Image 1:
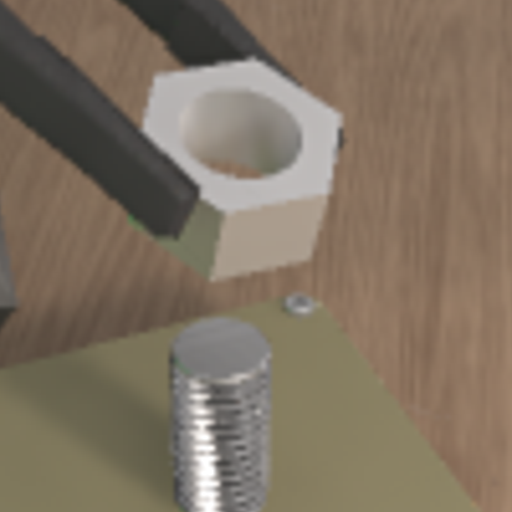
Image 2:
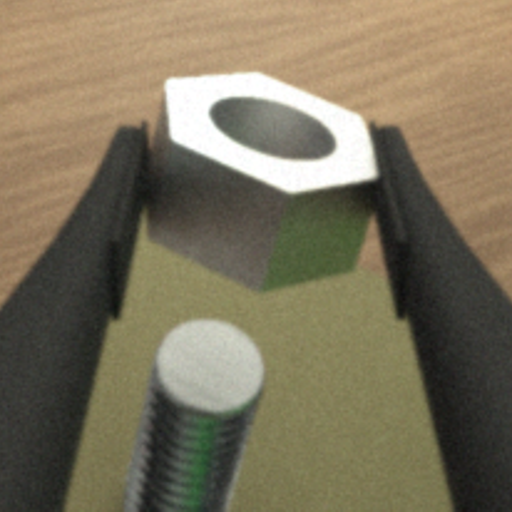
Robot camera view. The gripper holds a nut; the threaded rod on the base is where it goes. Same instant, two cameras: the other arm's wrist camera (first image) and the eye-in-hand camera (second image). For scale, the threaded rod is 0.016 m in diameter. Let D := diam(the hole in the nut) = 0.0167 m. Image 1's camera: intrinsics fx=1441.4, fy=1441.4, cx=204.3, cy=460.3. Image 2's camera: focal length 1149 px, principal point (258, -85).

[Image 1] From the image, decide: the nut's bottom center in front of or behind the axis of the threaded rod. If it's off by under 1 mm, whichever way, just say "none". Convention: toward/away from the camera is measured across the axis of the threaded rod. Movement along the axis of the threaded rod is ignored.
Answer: none
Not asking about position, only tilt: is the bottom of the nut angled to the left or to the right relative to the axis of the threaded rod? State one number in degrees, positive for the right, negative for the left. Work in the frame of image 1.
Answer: -8.2
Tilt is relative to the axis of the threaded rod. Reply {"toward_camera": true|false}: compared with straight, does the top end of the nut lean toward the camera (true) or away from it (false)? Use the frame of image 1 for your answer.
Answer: {"toward_camera": true}
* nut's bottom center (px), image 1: (225, 203)
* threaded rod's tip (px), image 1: (220, 347)
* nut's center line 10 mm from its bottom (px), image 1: (236, 152)
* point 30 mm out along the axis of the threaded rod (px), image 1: (220, 179)
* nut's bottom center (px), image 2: (244, 223)
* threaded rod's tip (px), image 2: (210, 363)
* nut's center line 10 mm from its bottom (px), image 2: (265, 152)
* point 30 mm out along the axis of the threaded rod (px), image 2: (252, 205)
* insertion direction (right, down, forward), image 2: [-0.19, 0.84, 0.50]
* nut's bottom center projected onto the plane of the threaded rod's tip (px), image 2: (209, 359)
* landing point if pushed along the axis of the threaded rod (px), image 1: (225, 348)
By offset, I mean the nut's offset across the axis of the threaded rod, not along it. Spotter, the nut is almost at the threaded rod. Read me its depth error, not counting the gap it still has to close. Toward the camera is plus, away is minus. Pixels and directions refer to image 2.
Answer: -1 mm
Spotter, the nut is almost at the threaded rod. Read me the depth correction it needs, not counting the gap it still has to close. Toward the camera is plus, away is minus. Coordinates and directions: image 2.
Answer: +1 mm
